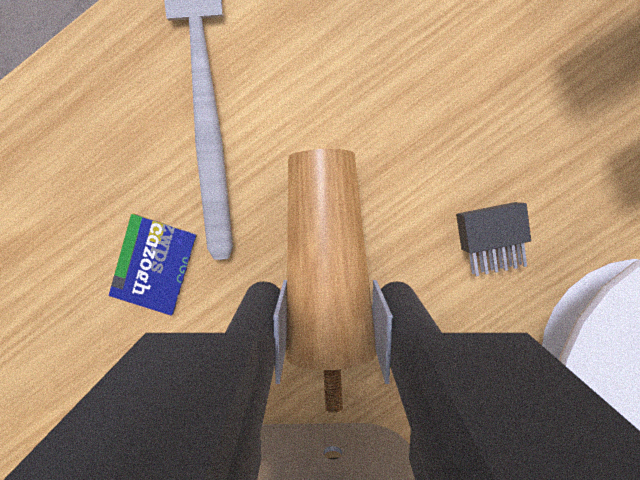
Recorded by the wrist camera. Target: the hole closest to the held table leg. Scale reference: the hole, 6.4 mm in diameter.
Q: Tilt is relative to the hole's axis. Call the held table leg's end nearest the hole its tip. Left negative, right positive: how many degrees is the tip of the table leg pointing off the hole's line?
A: 3°
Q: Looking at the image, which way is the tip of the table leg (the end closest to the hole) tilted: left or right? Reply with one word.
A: right
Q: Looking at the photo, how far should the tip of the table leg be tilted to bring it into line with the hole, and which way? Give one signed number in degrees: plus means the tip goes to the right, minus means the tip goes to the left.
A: -3°
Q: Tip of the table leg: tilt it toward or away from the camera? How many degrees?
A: Away, 7°
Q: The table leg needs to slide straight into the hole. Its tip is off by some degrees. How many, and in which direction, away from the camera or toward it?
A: 7 degrees, toward the camera.
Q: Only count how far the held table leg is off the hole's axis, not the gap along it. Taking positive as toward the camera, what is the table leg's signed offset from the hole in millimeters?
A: -2.7 mm
